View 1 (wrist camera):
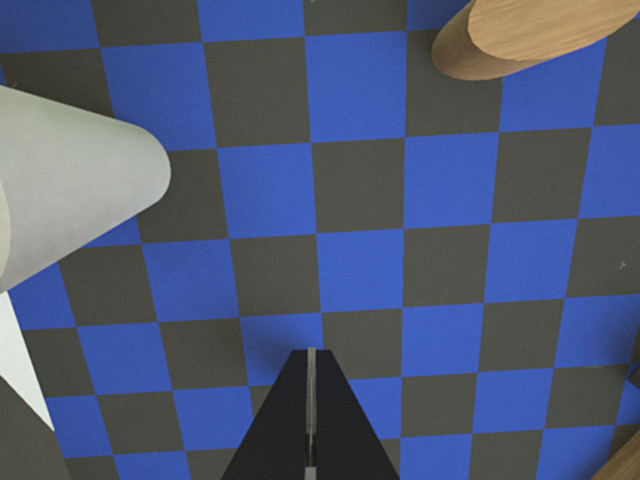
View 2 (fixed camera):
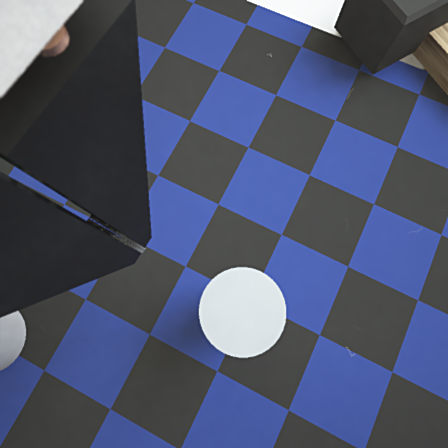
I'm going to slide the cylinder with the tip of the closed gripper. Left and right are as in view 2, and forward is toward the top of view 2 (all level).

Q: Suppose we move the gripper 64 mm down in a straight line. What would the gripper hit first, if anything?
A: Nothing
